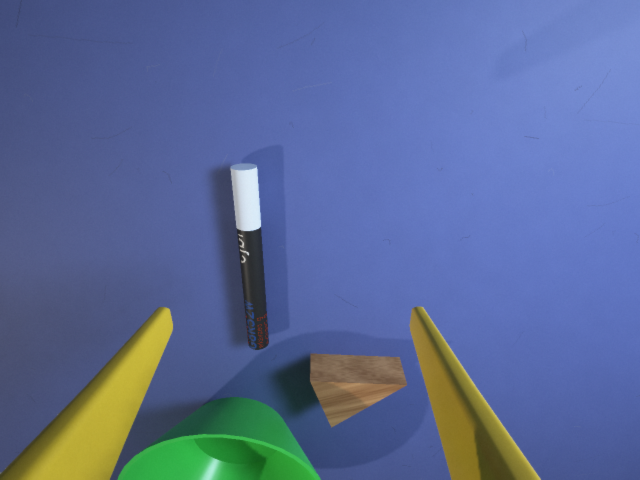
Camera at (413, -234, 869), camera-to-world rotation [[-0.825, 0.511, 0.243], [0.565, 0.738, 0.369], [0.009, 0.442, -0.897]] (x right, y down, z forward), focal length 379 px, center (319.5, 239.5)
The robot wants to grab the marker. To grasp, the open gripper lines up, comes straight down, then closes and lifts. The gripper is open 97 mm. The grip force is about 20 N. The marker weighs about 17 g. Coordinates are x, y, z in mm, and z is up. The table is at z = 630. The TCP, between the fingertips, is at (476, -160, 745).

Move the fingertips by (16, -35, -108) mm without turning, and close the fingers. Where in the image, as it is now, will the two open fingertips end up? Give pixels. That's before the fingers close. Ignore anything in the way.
(171, 186) and (323, 187)

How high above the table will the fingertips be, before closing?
7 mm

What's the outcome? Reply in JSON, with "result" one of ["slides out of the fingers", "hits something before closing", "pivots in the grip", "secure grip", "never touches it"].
{"result": "secure grip"}
